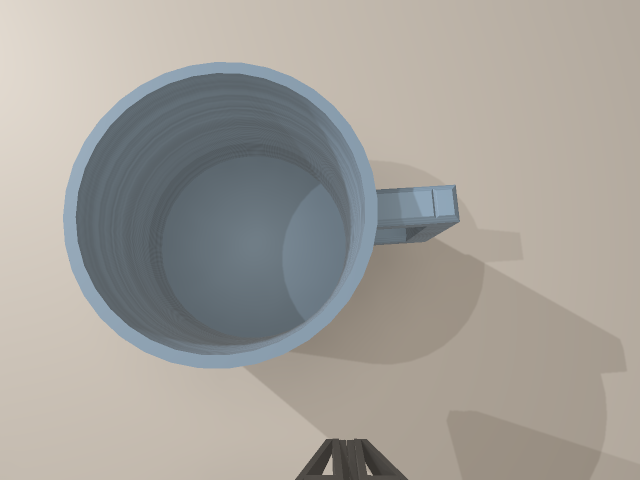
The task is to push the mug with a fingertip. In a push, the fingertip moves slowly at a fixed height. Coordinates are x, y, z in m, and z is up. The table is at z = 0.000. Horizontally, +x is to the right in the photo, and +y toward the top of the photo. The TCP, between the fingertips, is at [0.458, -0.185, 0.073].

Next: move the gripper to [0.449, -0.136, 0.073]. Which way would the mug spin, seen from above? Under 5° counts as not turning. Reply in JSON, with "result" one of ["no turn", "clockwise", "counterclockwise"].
{"result": "counterclockwise"}

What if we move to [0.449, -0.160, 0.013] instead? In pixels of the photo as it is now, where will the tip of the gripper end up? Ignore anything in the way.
[314, 337]

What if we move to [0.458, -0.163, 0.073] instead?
[345, 360]

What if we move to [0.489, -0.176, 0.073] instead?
[461, 409]

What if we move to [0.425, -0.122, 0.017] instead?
[257, 243]

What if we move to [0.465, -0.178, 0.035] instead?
[358, 393]

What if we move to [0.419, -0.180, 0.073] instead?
[205, 427]

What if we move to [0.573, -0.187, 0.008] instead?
[611, 402]

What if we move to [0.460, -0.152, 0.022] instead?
[341, 319]
